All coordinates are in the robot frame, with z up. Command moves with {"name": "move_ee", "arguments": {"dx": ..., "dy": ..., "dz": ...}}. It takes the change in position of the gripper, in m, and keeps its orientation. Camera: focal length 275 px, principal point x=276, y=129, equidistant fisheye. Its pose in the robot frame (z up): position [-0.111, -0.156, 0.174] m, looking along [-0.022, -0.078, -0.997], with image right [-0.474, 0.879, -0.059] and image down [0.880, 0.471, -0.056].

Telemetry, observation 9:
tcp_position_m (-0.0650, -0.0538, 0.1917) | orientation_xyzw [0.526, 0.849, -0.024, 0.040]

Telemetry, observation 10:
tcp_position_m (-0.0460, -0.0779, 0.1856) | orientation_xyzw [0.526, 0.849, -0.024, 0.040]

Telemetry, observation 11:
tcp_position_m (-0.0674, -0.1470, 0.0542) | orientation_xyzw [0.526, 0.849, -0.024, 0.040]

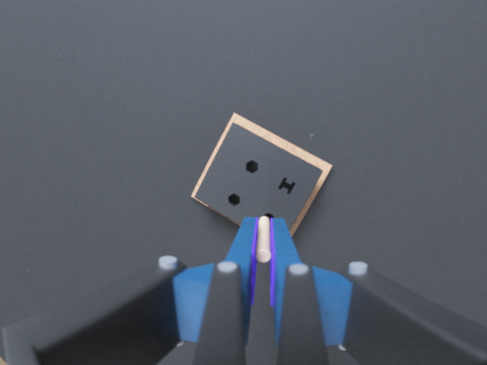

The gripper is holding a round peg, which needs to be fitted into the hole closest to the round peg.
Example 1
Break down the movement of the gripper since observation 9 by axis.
(-0.0024, -0.0932, -0.1375)
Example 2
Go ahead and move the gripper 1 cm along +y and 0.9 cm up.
{"name": "move_ee", "arguments": {"dx": 0.0000, "dy": 0.0100, "dz": 0.0090}}
